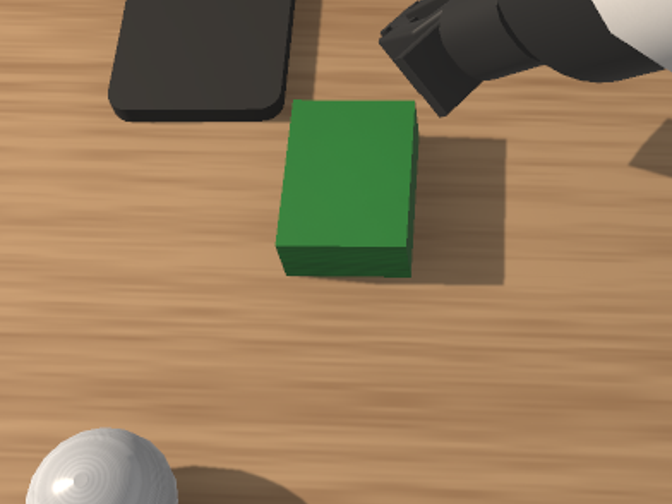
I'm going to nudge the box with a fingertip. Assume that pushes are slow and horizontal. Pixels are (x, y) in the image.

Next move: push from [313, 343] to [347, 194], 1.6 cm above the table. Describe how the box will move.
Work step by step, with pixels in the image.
In the image, it goes mostly up.
The center of mass is at [351, 187].
The push's line passes through the center of mass.
Pushing up, through the center of mass, slides it with almost no turn.
Answer: It slides along with almost no turn.
